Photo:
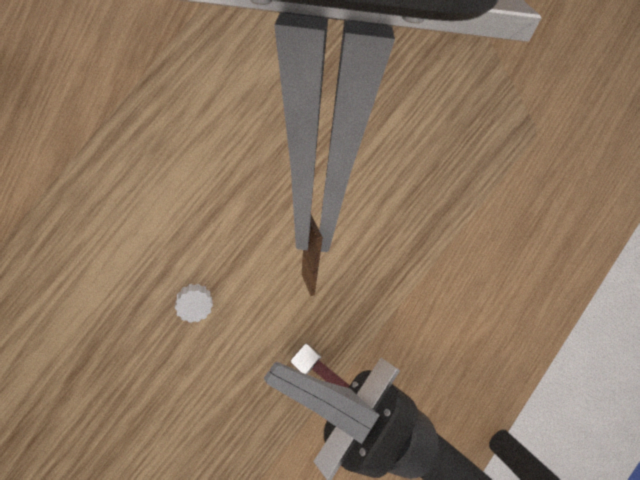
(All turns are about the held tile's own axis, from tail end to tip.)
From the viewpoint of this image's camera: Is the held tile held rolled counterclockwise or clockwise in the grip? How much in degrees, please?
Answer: Counterclockwise, 25 degrees
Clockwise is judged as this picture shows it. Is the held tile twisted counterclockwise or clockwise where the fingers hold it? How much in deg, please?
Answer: Counterclockwise, 25 degrees
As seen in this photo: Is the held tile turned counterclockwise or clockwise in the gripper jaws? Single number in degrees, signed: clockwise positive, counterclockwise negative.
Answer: -25
